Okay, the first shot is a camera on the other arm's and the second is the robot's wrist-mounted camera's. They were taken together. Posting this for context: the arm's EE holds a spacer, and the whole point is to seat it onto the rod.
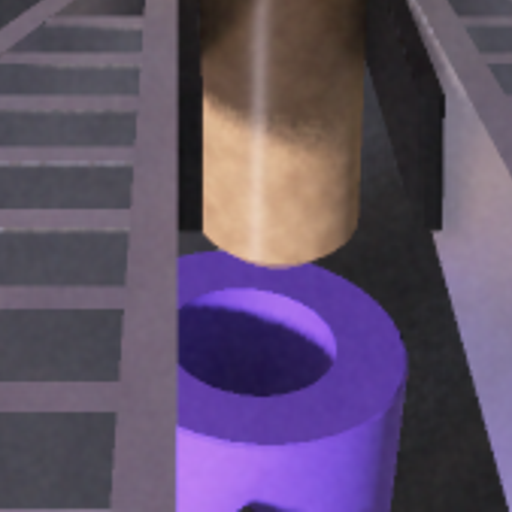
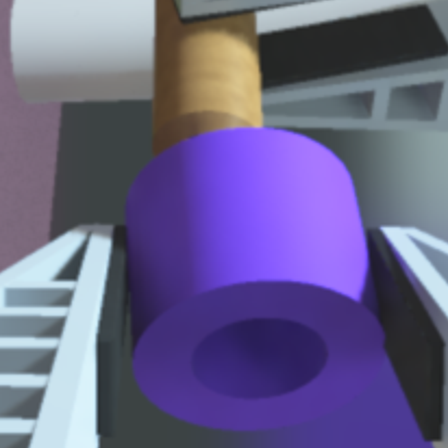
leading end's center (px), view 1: (251, 340)
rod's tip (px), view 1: (276, 231)
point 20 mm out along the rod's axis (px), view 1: (271, 418)
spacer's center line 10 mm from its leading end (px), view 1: (241, 439)
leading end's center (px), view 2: (238, 205)
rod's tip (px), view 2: (207, 159)
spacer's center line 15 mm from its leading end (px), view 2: (252, 310)
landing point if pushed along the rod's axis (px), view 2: (236, 148)
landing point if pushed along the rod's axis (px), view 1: (252, 257)
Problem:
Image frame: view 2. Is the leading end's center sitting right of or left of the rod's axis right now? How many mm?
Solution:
3.5 mm right
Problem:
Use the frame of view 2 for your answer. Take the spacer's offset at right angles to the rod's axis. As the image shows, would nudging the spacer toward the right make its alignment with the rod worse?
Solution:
Yes
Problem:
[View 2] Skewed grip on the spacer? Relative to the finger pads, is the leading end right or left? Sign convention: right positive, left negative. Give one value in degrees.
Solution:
-3.8
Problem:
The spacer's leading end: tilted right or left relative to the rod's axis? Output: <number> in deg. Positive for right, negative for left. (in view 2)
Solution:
-4.0
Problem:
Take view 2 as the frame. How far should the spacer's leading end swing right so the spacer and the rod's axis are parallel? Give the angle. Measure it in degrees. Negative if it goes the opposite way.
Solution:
4.0
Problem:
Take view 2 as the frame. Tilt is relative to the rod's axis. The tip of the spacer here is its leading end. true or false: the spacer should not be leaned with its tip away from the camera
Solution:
true
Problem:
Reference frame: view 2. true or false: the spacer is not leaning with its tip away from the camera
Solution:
false
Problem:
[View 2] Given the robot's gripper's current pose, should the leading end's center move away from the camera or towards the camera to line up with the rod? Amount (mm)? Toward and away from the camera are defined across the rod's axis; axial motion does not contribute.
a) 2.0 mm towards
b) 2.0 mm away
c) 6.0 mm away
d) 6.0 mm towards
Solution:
b
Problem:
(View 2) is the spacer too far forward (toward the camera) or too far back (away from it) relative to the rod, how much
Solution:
too far forward, 2.0 mm
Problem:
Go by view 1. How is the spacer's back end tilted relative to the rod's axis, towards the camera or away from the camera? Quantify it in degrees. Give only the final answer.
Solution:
4.1° towards
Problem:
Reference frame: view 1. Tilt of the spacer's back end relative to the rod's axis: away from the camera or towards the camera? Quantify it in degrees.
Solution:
4.1° towards
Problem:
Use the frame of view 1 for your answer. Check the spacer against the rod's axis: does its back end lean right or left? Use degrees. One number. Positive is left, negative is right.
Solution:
3.8
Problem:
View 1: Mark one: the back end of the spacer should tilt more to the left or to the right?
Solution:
right
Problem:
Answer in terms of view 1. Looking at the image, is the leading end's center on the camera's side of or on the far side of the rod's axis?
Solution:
camera's side
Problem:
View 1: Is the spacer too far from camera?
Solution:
No
